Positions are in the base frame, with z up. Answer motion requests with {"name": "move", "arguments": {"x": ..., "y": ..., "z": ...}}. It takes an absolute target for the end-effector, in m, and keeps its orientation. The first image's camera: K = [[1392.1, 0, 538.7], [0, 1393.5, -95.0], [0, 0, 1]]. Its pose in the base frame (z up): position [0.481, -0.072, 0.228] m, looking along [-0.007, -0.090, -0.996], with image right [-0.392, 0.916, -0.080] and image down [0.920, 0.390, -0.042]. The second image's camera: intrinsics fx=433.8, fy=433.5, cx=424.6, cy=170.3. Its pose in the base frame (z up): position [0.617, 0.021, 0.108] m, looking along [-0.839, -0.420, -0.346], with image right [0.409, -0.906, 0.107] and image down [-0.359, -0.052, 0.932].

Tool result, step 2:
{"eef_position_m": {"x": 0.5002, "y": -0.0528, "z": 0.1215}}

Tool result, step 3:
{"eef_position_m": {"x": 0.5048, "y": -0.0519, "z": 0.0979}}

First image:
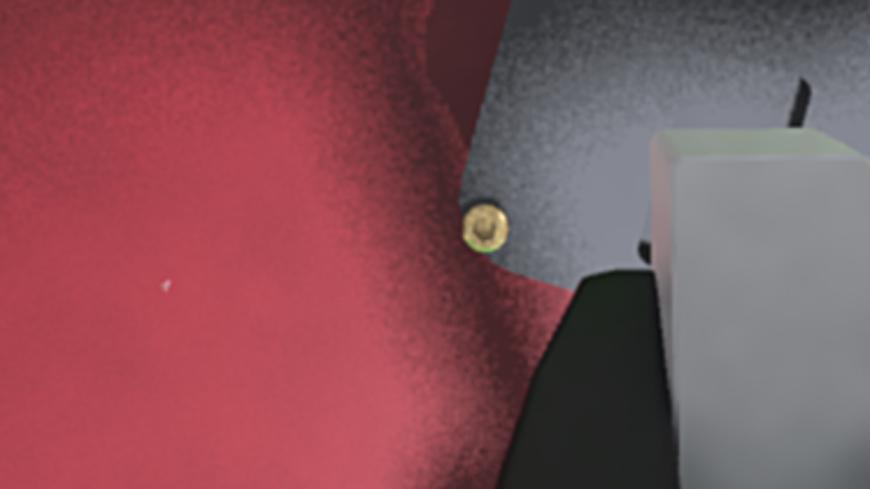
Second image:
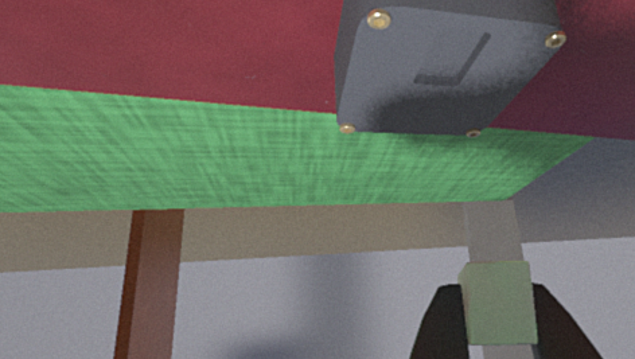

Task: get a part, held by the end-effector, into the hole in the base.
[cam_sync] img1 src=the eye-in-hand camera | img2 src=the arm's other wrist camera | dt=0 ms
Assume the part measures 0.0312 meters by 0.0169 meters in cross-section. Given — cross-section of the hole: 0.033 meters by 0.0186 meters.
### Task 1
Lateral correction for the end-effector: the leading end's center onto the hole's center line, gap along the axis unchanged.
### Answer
{"name": "move", "arguments": {"x": 0.5032, "y": -0.0500, "z": 0.0979}}
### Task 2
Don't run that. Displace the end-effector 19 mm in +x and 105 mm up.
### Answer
{"name": "move", "arguments": {"x": 0.5238, "y": -0.0519, "z": 0.2029}}
